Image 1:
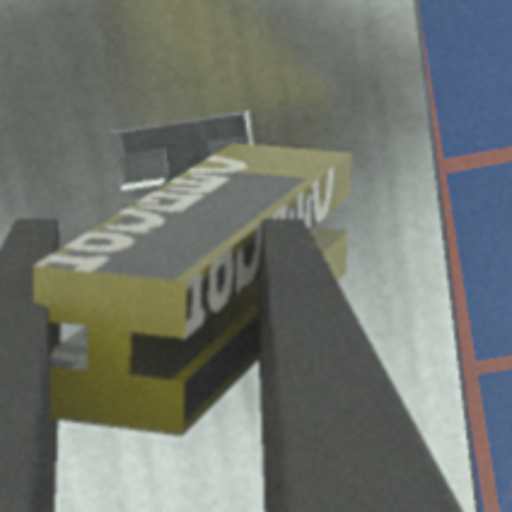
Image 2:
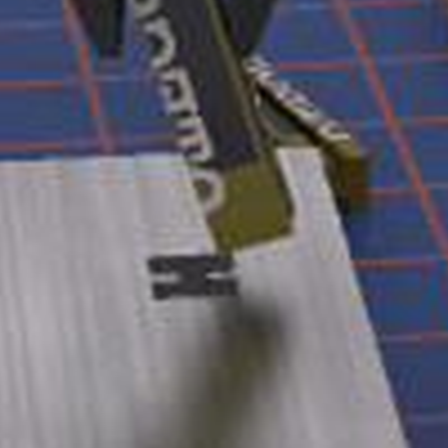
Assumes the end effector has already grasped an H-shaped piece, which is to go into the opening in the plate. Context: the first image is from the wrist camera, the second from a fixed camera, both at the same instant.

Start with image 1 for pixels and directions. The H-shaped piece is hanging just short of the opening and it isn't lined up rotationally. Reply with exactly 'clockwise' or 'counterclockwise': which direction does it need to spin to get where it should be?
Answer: counterclockwise

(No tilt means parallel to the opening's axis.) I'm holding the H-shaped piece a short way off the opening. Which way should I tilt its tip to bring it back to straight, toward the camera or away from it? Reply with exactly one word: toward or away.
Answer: toward

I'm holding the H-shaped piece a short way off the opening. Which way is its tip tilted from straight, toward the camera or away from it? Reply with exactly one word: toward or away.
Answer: away

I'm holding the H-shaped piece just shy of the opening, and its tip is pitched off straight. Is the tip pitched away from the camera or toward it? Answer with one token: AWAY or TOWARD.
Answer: AWAY

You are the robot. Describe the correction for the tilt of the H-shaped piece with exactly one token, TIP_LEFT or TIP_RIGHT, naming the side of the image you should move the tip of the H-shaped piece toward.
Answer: TIP_LEFT

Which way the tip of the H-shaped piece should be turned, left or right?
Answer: It should be turned to the left.

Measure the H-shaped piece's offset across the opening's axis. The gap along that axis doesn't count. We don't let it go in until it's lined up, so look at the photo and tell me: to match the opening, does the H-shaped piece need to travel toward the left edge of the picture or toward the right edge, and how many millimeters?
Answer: Toward the left edge, 6.6 mm

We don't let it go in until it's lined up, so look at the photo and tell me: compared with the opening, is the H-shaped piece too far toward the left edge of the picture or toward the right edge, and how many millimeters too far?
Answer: Toward the right edge, 6.6 mm

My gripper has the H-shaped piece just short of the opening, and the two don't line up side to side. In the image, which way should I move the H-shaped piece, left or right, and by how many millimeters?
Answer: Left, 6.6 mm
